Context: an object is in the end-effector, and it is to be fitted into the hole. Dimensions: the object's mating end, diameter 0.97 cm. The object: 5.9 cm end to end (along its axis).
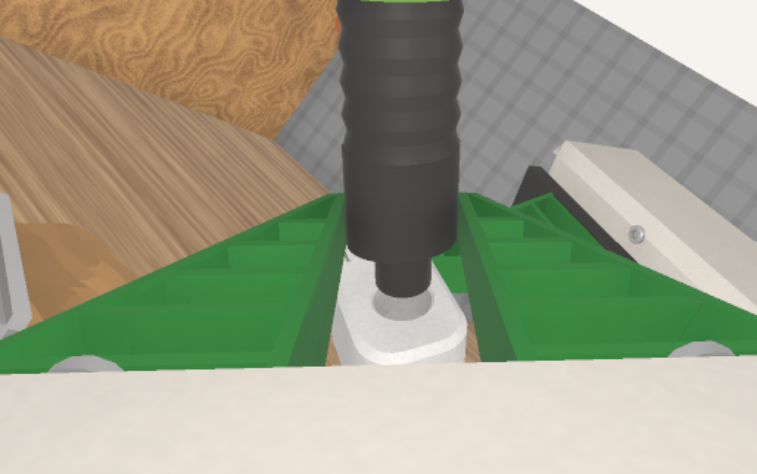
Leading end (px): (403, 282)
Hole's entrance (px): (402, 297)
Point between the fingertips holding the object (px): (402, 212)
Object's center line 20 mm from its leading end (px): (402, 178)
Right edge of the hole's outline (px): (431, 297)
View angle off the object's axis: 56.6°
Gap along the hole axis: 0.0083 m
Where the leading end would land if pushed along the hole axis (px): (403, 316)

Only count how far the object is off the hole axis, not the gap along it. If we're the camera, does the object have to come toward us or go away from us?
away from us

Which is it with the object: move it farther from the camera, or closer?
Move it farther from the camera, 5.0 mm.

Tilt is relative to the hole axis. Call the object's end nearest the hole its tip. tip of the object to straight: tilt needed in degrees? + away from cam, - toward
+8.8°
